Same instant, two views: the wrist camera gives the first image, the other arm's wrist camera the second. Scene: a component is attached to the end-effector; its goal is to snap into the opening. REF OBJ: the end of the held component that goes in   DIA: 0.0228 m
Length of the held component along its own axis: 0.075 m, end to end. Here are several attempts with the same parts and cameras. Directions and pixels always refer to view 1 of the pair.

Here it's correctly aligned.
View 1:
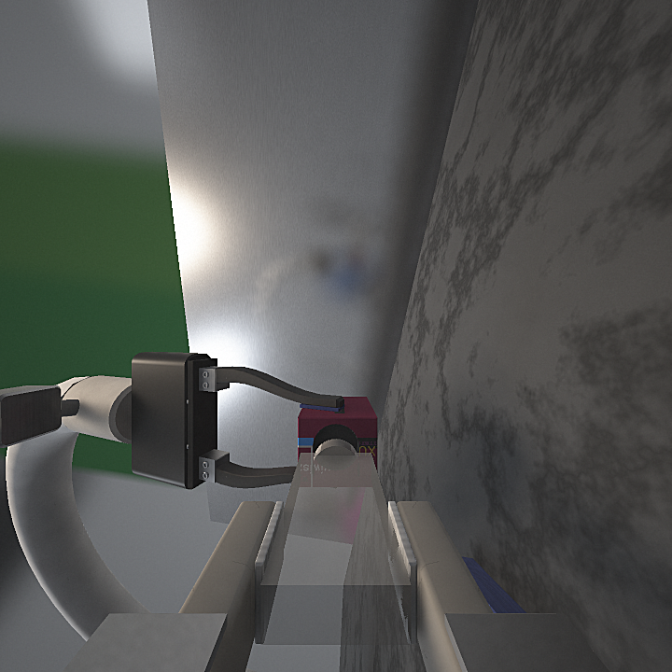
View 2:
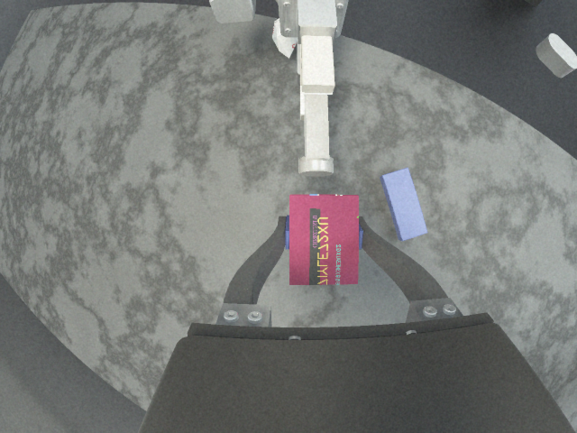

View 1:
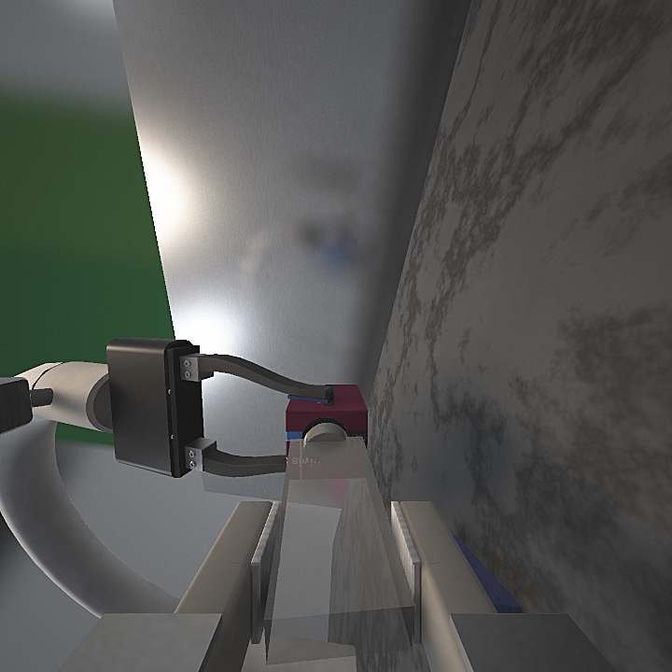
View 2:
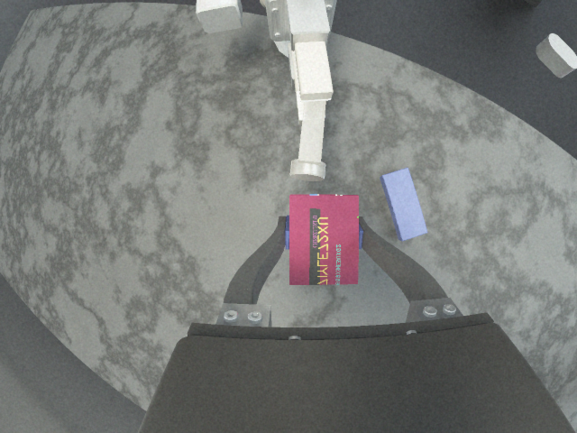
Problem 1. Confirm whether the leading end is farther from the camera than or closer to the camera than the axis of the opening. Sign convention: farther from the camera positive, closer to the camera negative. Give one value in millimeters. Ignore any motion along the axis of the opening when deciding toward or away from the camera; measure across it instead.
-6

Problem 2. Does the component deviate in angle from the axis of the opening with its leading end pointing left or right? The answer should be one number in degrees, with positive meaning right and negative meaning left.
-2

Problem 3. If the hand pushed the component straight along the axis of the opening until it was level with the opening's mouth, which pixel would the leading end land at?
[326, 430]

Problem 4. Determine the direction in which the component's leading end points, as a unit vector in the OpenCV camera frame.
[-0.08, -0.20, 0.98]

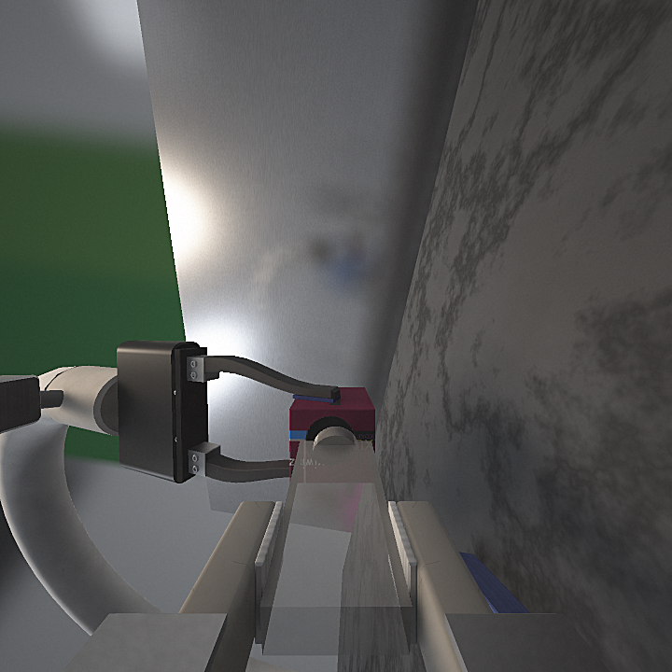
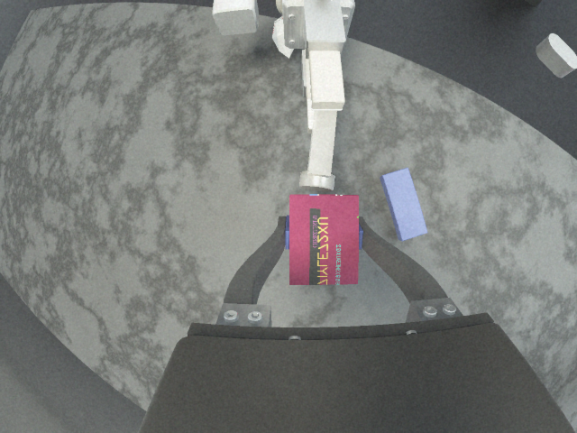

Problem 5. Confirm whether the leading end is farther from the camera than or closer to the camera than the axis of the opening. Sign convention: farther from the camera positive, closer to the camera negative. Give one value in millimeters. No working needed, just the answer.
0

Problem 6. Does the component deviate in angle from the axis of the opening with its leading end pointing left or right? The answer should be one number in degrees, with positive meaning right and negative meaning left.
0

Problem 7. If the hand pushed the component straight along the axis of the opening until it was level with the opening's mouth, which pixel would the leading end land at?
[335, 441]

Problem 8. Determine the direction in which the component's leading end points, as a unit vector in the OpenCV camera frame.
[0.00, -0.15, 0.99]

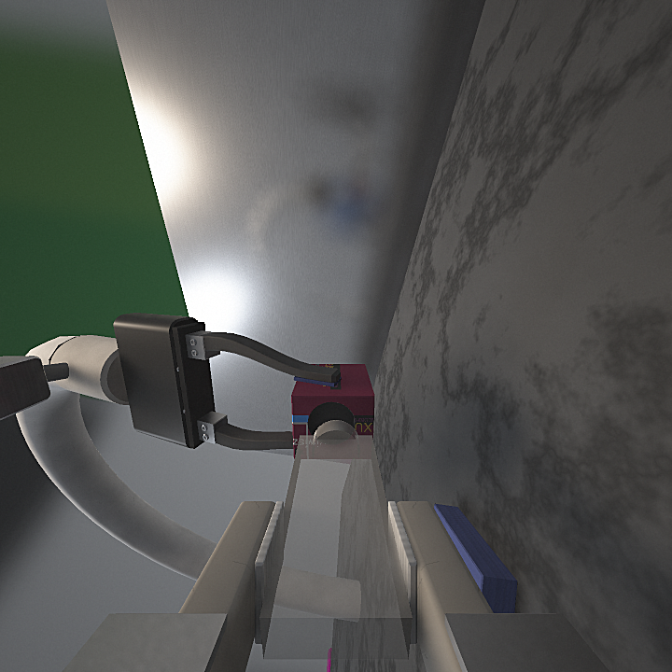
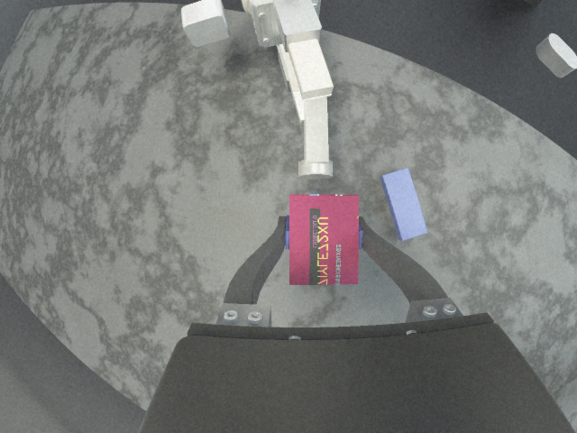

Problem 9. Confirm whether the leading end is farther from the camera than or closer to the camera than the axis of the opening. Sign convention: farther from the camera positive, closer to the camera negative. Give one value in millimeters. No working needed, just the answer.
0

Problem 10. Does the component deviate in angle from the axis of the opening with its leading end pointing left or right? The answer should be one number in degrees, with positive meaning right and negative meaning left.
0

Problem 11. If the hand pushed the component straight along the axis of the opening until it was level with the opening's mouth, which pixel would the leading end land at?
[335, 423]

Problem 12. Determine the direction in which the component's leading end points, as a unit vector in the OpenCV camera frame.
[0.00, -0.23, 0.97]

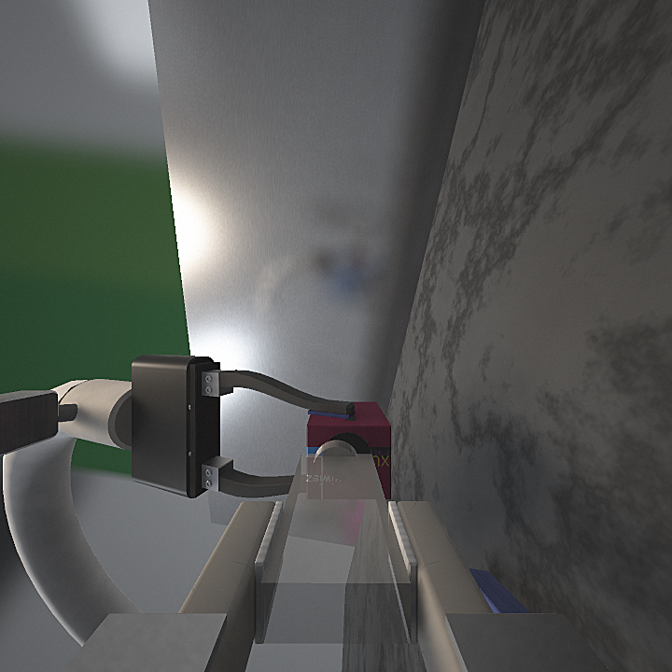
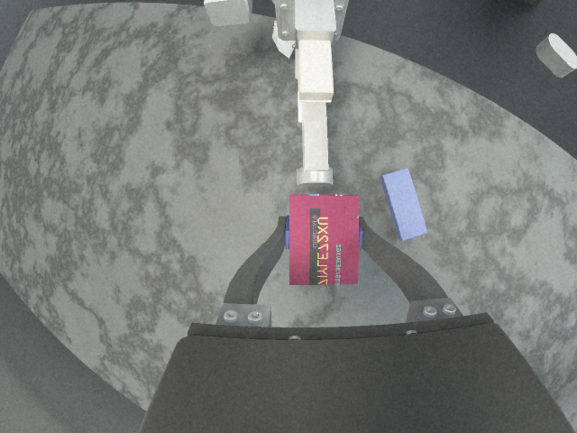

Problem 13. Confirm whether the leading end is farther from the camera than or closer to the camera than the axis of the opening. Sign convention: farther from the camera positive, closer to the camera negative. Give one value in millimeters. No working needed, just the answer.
-1

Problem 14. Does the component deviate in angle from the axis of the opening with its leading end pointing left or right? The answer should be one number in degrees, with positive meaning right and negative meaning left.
0

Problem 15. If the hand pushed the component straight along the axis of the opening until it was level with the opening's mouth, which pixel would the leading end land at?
[336, 454]

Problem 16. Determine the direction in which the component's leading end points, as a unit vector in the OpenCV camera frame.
[0.00, 0.01, 1.00]
